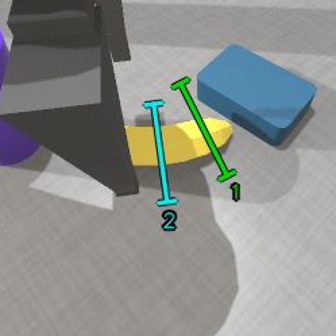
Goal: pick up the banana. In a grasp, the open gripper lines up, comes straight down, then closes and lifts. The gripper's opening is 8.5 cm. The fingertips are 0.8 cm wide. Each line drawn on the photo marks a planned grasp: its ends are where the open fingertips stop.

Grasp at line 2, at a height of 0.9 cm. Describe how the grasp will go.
It's held firmly, and lifts cleanly.
